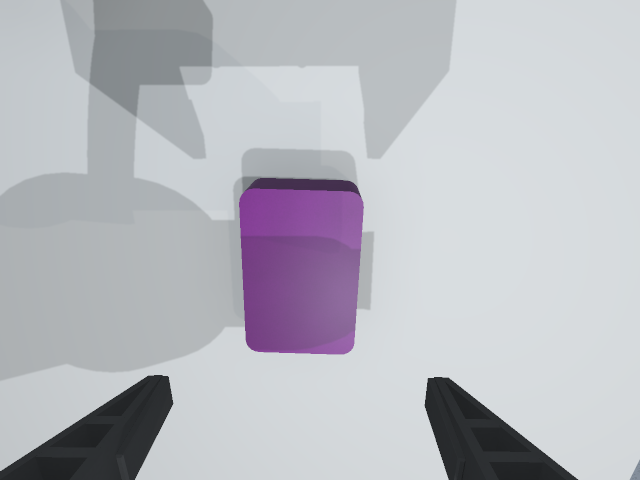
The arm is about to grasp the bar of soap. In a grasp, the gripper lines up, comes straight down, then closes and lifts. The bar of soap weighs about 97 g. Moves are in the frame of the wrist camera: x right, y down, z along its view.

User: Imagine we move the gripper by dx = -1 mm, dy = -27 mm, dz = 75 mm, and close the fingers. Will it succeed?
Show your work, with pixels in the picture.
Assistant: Open fingertips: [229, 273] and [379, 274]
Their height above the table: 21 mm
Way in: clear.
The fingers overlap it by 5 mm from their tips.
Width at the pads: 55 mm
Once gripped, the pads press on it head-on.
Weight: about 97 g
Center of mass: [302, 267], 0 mm horizontally from the middle of where it's gripped
The pads can hold that.
Answer: Yes.
